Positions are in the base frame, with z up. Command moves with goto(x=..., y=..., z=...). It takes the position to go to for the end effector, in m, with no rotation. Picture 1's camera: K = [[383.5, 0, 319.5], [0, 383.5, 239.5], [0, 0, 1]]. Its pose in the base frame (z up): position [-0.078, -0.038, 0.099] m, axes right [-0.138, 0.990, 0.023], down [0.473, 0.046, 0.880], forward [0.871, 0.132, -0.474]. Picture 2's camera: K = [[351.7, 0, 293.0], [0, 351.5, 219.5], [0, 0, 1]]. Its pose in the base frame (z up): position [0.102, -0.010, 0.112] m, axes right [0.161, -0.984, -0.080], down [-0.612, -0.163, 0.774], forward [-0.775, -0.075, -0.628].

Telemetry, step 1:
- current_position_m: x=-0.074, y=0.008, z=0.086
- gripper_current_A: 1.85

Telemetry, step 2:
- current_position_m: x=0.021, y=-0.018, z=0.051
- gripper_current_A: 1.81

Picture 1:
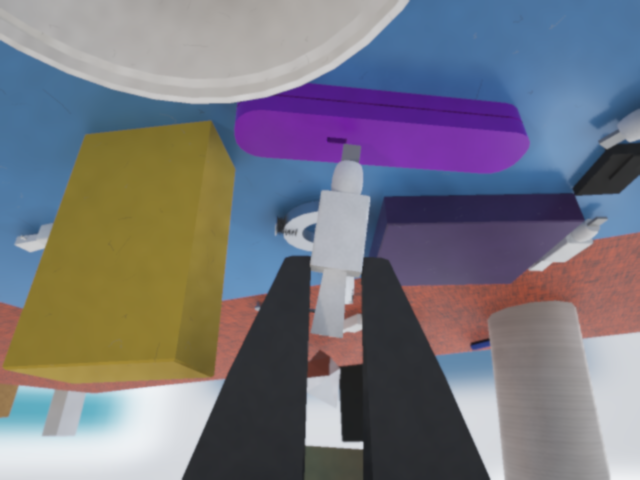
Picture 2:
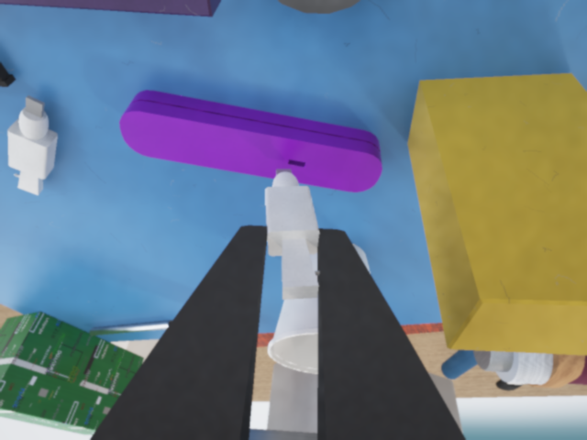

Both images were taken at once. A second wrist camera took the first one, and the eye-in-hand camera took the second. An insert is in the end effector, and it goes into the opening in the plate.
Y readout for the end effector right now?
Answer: -0.018 m
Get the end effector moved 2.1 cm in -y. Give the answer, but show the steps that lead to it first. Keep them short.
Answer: Now at x=0.021, y=-0.018, z=0.051
Move by x=0.000, y=-0.021, z=0.000
x: 0.021 + 0.000 = 0.021
y: -0.018 - 0.021 = -0.039
z: 0.051 + 0.000 = 0.051
Answer: goto(x=0.021, y=-0.039, z=0.051)
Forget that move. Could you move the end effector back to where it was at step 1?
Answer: goto(x=-0.074, y=0.008, z=0.086)
